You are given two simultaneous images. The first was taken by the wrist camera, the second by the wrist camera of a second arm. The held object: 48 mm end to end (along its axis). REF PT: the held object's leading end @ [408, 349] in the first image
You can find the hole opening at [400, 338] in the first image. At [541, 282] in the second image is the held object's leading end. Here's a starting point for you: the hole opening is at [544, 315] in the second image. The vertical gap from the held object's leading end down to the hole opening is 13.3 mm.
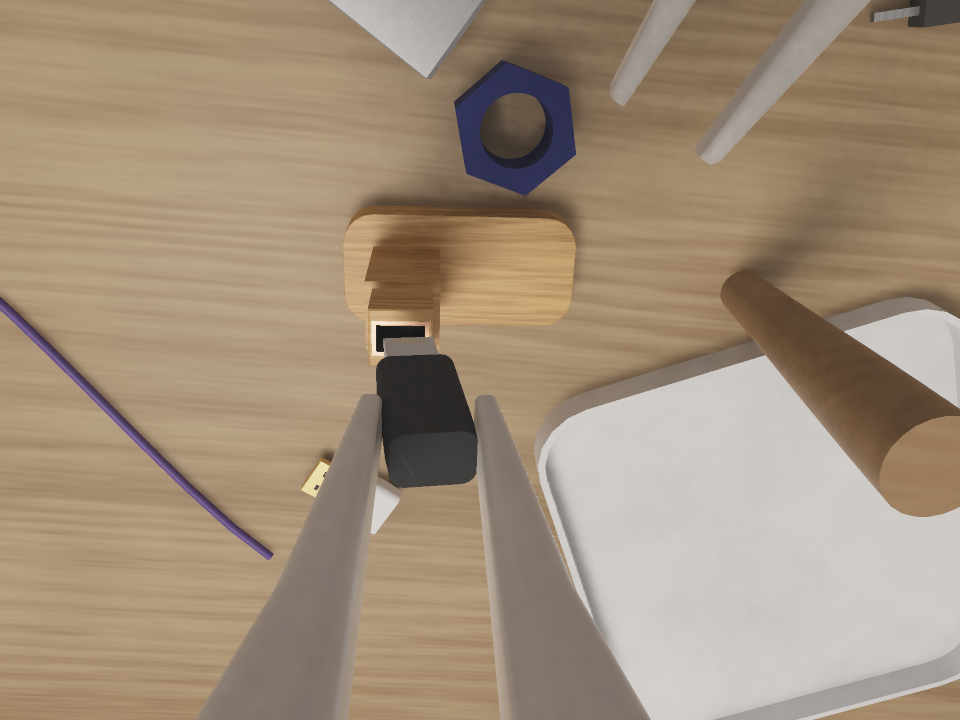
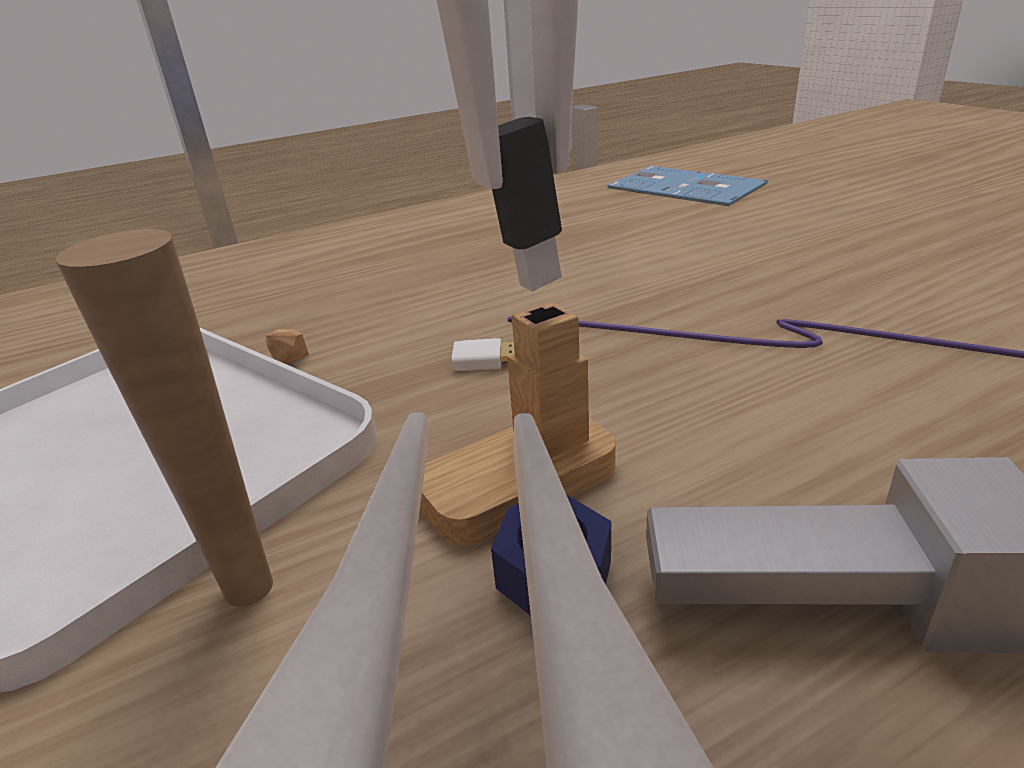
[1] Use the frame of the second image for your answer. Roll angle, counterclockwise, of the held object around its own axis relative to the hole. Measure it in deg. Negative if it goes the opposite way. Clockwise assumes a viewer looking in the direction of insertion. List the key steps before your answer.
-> Across its tip, its midline runs from [526, 289] to [555, 275]
Matched to the hole, that would run from [526, 289] to [555, 275]
So it's rolled about 0°
Answer: 0
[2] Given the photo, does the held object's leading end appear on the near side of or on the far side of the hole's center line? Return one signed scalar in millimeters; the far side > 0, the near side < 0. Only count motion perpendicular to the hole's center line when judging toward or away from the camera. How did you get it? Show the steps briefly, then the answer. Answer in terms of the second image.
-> The second image: tip at [541, 282], hole at [544, 315]
The first image: tip at [408, 349], hole at [400, 338]
Let g be the gap along the axis, d the offset away from the second image's camera, and s the offset to the right in the second image
s ≈ -0.6 mm
In the second image it looks 10.4 mm out along the axis: 0.9 g + 0.43 d = 10.4
In the first image it looks 2.4 mm out along the axis: 0.38 g + 0.82 d - 0.43 s = 2.4
Solving: g = 13.2 mm, d = -3.5 mm
Answer: -3.5
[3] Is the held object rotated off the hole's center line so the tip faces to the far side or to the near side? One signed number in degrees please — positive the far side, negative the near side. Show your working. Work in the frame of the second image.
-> Tip at [541, 282]
30 mm back along its center line: [523, 189]
If it were straight, that would be at [536, 186]
The difference has a component of 1.2 px to the near side
At about 0.94 px/mm, that's 1.2 / 0.94 = 1.3 mm
Its rear end leans asin(1.3 / 30) = 2° that way, so its tip points to the far side
Answer: +2
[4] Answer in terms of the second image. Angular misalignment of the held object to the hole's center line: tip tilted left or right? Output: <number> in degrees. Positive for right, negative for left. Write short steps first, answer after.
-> Tip at [541, 282]
30 mm back along its center line: [523, 189]
If it were straight, that would be at [536, 186]
The difference has a component of 12.3 px left
At about 3.43 px/mm, that's 12.3 / 3.43 = 3.6 mm
Its rear end leans asin(3.6 / 30) = 7° that way, so its tip points right
Answer: +7
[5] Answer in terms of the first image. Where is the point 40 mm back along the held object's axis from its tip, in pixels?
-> [428, 437]
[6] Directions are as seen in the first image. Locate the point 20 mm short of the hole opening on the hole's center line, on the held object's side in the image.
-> [397, 371]
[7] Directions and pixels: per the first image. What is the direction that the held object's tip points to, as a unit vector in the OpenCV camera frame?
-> [-0.17, -0.43, 0.89]
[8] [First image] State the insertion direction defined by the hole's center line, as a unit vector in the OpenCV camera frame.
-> [-0.05, -0.40, 0.91]
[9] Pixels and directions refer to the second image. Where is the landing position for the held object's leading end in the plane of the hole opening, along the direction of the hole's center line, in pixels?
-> [543, 320]
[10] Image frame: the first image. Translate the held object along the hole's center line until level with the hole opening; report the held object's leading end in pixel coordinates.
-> [409, 329]
